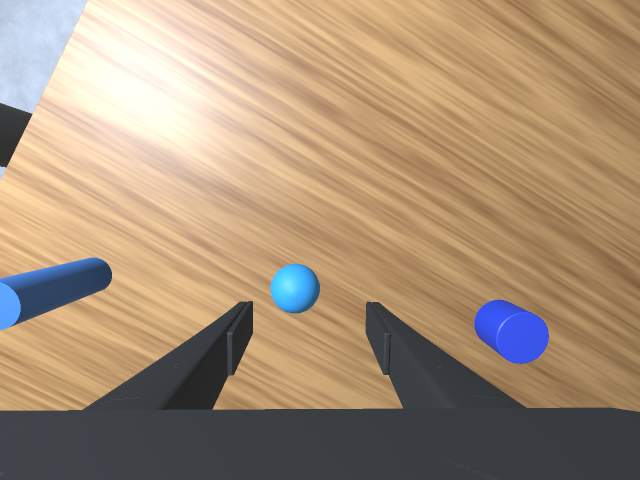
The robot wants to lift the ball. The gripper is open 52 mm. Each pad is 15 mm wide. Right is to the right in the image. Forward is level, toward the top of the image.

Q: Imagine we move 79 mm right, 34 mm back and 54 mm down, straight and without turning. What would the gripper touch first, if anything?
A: Nothing

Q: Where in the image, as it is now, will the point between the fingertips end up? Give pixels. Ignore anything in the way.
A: (432, 338)

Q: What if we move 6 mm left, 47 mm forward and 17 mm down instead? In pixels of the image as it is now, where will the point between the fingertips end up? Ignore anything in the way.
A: (297, 214)

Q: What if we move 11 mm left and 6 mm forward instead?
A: (285, 304)
